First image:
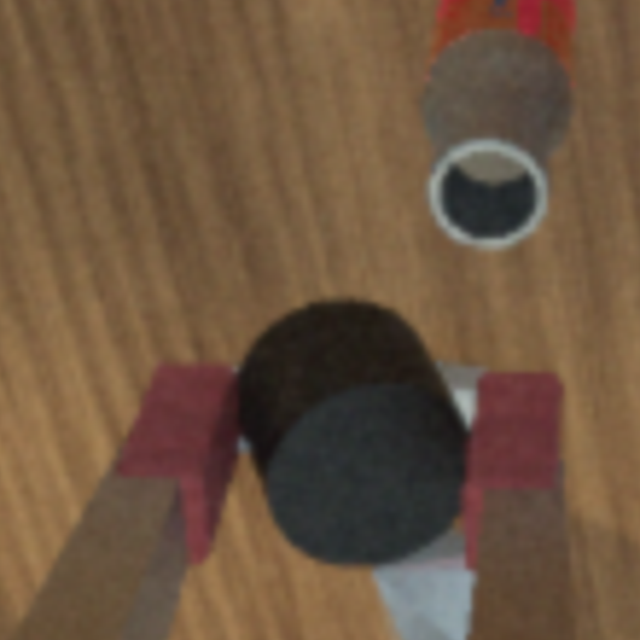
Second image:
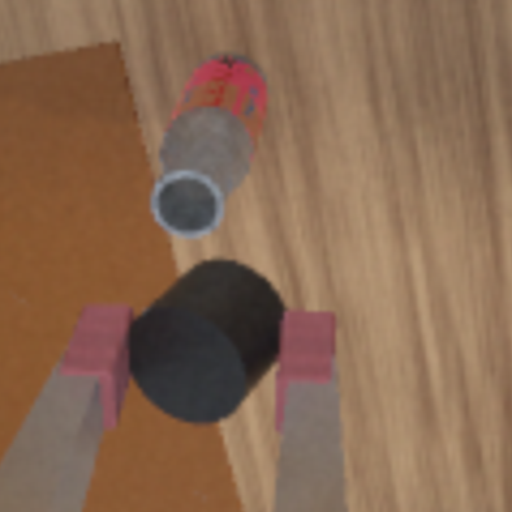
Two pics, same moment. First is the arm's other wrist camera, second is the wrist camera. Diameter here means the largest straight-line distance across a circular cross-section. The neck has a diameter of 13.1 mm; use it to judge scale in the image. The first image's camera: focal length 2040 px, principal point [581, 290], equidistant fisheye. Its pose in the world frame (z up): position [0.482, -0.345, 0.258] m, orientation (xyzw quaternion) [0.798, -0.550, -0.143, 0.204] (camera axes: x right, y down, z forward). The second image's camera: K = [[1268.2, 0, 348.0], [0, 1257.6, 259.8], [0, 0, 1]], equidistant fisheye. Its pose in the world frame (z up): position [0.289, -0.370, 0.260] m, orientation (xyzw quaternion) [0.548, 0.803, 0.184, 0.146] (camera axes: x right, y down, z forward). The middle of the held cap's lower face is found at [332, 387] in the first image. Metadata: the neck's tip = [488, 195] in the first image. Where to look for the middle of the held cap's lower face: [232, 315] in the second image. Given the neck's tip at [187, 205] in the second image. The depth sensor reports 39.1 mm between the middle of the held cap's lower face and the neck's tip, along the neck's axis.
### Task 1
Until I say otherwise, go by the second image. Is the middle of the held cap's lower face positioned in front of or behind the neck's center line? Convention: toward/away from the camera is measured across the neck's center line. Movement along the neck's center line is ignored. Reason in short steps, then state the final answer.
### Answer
The second image: leading end at [232, 315], neck at [187, 205]
The first image: leading end at [332, 387], neck at [488, 195]
Let g be the gap along the axis, d the offset away from the second image's camera, and s the offset to the right in the second image
s ≈ 11.9 mm
In the second image it looks 13.0 mm out along the axis: 0.44 g + 0.9 d - 0.05 s = 13.0
In the first image it looks 18.8 mm out along the axis: 0.44 g - 0.88 d - 0.17 s = 18.8
Solving: g = 39.2 mm, d = -4.1 mm
So: in front

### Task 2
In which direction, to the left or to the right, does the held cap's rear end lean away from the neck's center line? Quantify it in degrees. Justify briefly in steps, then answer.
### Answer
Leading end at [232, 315]
10 mm back along its center line: [202, 347]
If it were straight, that would be at [224, 350]
The difference has a component of 22.5 px to the left
At about 7.13 px/mm, that's 22.5 / 7.13 = 3.2 mm
Its rear end leans asin(3.2 / 10) = 19° that way, so its leading end points to the right
So: 19° left

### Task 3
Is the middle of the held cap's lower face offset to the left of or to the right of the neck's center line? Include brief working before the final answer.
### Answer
Leading end at [232, 315], neck at [187, 205]
Gap along the axis ≈ 39.1 mm
Pushed straight on, it lands at [258, 205]
Its miss has a component of 68.2 px to the right
Scale that way ≈ 5.72 px/mm
Offset = 68.2 / 5.72 = 11.9 mm
So: right

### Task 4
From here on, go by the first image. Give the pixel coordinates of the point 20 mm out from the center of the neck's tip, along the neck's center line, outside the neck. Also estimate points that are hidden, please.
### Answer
[479, 284]

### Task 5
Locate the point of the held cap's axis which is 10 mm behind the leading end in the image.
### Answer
[358, 444]

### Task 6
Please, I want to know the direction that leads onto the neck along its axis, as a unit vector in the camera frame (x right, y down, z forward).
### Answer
[0.00, -0.48, 0.88]

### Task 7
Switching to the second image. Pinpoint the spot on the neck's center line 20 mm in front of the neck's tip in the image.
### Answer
[169, 257]

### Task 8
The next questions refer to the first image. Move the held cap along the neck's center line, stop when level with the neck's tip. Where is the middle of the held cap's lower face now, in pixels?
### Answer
[372, 198]

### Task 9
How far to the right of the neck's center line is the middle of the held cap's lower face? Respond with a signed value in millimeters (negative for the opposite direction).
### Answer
-12.3
